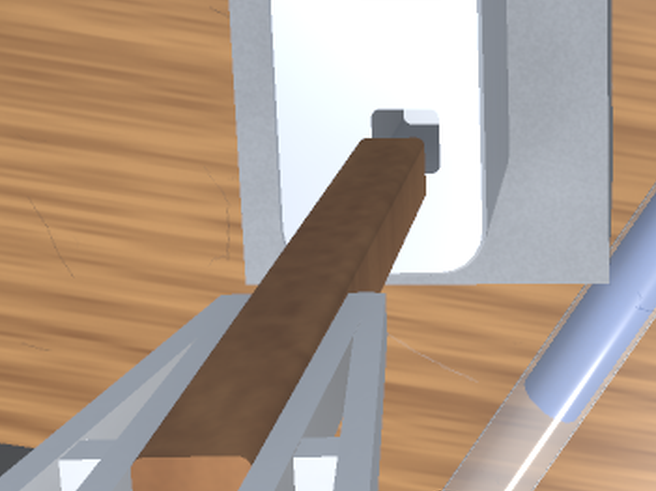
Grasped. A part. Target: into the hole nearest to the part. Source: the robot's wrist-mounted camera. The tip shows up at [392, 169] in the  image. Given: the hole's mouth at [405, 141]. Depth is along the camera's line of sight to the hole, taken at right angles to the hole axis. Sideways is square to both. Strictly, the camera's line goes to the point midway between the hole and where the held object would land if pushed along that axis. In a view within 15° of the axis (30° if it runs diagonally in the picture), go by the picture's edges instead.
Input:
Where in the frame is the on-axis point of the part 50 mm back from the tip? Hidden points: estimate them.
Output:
[281, 362]
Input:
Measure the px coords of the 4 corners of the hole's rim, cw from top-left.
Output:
[370, 109], [438, 108], [440, 173], [373, 173]
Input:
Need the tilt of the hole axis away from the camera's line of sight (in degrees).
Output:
21.2°
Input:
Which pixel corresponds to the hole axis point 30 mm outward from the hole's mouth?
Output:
[354, 229]
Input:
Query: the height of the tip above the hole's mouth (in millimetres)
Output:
5 mm
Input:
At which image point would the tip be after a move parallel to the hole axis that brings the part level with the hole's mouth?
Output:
[399, 157]
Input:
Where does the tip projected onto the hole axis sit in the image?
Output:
[398, 153]
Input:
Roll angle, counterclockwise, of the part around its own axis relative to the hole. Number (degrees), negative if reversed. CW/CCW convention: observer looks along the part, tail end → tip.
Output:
0.5
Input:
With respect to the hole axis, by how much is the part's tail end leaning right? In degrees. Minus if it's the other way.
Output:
0.0
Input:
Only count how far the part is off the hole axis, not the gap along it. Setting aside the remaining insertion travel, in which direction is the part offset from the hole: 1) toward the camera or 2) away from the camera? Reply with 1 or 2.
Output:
2
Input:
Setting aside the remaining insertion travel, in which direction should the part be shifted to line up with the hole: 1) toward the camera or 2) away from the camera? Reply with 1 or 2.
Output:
1
